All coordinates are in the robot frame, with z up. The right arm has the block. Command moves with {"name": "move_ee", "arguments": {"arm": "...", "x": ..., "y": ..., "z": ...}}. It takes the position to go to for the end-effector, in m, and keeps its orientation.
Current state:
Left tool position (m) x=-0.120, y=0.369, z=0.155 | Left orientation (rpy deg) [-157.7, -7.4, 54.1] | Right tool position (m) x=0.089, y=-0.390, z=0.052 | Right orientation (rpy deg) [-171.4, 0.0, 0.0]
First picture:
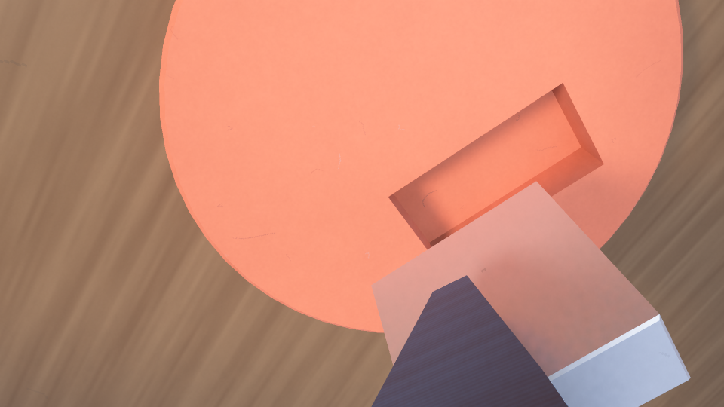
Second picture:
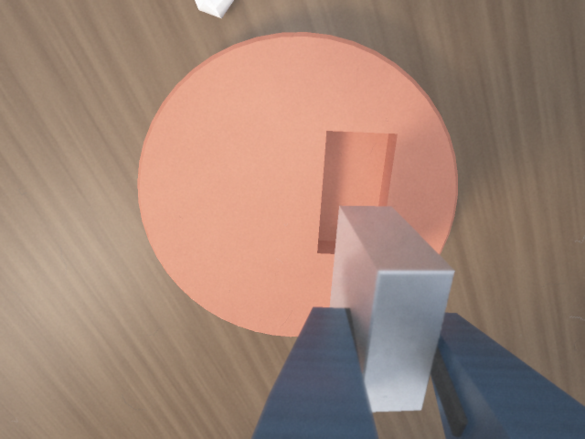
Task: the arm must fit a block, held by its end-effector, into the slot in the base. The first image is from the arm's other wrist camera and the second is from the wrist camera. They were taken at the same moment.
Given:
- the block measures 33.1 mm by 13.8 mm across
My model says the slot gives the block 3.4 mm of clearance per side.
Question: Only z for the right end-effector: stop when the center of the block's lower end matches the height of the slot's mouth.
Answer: {"name": "move_ee", "arguments": {"arm": "right", "x": 0.089, "y": -0.390, "z": 0.033}}
